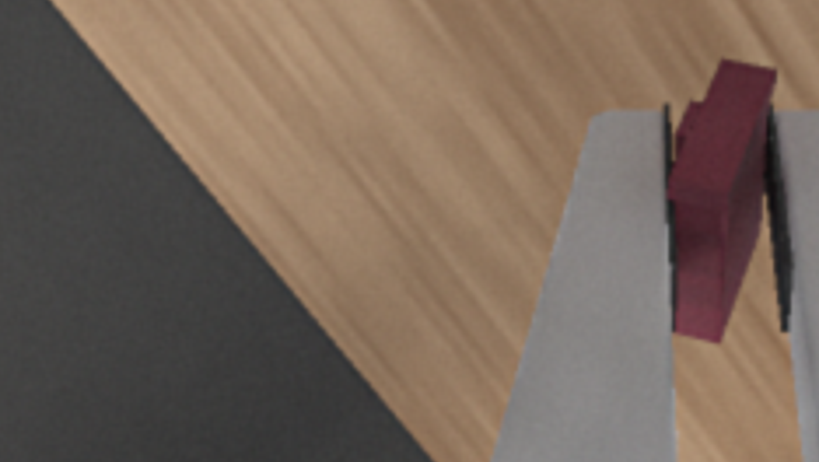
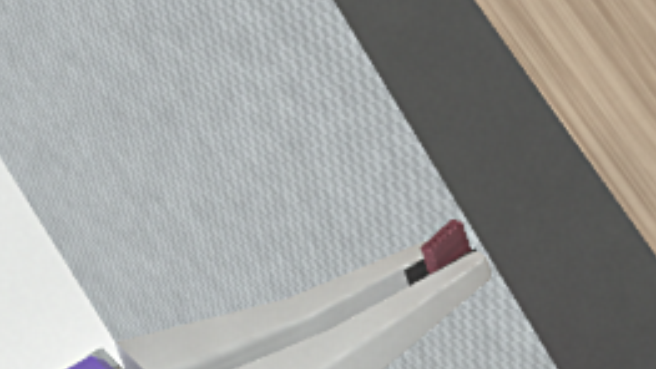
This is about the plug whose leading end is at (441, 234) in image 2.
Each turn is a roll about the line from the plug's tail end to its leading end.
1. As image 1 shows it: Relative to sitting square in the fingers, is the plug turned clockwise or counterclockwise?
Clockwise
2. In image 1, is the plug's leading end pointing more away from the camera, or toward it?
Away
